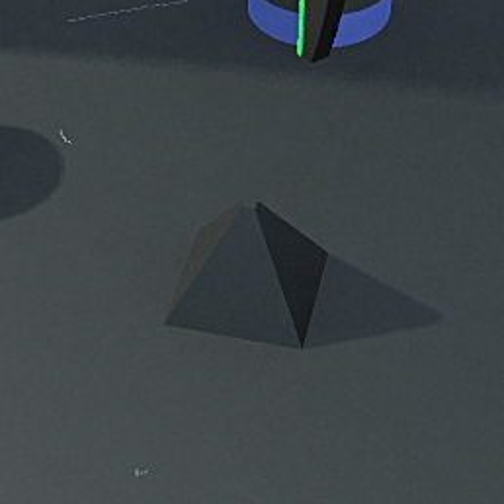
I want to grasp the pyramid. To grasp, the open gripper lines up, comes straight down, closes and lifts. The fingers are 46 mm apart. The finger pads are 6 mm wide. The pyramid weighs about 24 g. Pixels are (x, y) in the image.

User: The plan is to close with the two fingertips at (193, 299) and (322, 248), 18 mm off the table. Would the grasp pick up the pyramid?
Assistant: No.
